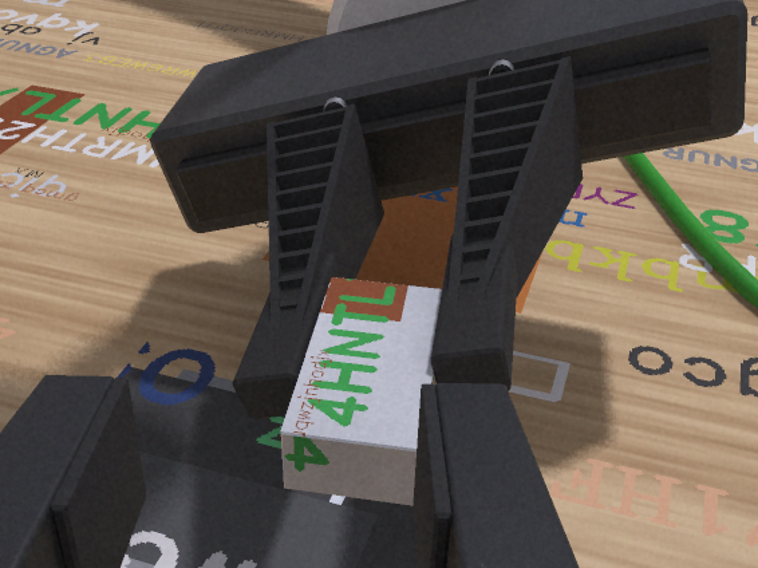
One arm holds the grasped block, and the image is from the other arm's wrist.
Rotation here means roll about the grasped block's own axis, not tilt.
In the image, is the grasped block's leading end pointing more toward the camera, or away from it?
Toward
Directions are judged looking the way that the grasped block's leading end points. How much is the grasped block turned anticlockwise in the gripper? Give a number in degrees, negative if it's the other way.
17.1
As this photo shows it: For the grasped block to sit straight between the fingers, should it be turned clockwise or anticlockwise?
Anticlockwise
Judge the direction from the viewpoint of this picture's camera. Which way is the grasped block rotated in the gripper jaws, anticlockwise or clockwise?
Clockwise
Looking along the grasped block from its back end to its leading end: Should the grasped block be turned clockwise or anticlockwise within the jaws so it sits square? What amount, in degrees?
Clockwise, 17.1°
